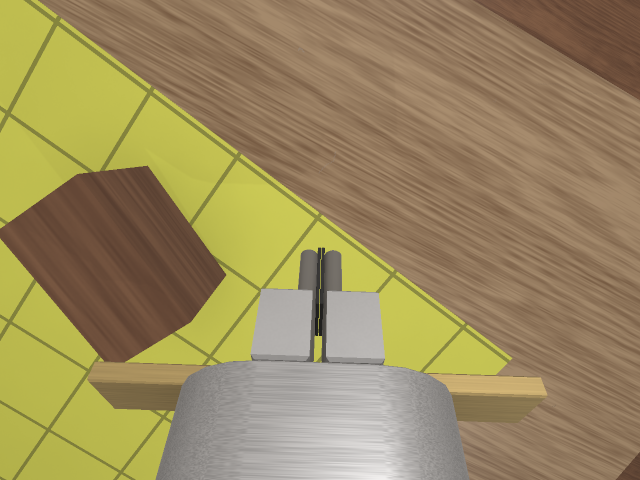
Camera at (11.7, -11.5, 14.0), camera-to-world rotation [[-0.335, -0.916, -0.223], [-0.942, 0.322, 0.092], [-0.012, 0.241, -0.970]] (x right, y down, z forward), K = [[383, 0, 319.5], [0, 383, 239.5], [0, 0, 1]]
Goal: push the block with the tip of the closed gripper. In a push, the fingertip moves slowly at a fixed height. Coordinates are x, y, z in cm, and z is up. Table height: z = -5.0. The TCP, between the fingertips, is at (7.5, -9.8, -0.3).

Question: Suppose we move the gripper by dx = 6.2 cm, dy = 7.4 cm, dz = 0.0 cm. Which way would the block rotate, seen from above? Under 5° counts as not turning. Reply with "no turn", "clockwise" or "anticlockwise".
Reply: anticlockwise
